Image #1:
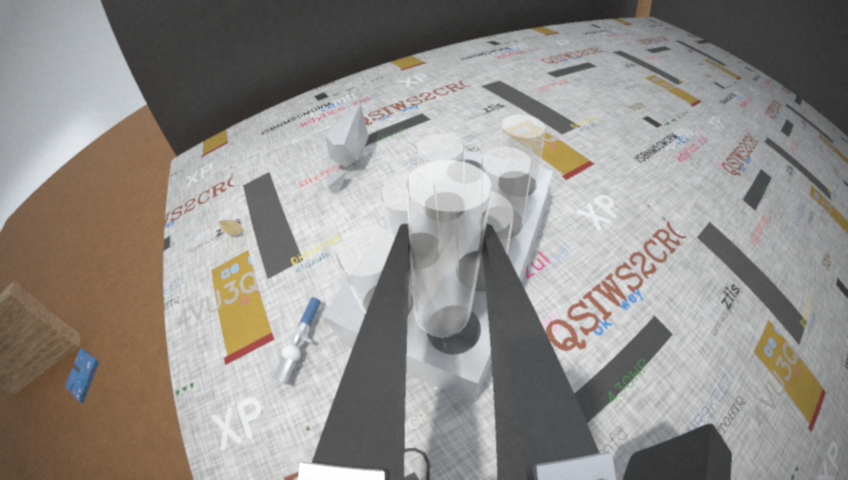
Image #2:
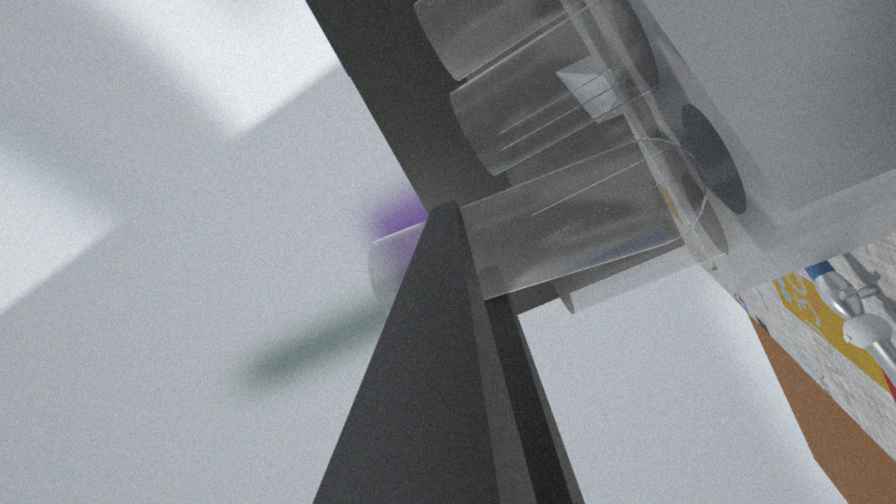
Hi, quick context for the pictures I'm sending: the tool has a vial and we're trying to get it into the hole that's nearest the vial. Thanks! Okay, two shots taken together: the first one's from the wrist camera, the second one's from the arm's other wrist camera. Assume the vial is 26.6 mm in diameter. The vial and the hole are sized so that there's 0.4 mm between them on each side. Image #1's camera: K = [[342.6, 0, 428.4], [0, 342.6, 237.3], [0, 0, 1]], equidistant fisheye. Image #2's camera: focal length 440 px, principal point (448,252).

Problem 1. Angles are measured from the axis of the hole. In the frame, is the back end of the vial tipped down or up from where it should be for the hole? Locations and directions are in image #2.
up

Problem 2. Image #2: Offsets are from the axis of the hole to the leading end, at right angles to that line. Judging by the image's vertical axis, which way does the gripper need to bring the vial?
Up

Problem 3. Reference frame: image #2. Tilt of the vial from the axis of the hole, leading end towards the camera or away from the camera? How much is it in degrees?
0 deg

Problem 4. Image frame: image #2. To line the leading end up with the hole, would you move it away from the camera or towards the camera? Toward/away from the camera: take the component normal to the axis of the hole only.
towards

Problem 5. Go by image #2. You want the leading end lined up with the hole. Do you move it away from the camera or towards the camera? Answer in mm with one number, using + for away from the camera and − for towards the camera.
-6.4
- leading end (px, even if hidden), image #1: (441,322)
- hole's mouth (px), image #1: (453,329)
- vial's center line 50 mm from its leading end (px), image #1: (445,257)
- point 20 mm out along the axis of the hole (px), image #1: (452,311)
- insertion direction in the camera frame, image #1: [0.09, 0.63, 0.77]
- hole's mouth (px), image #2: (711,159)
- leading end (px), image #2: (701,174)
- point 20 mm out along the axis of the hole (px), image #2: (623,201)
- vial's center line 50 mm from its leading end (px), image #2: (503,242)
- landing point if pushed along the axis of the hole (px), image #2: (709,170)
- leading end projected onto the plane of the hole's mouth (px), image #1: (441,324)
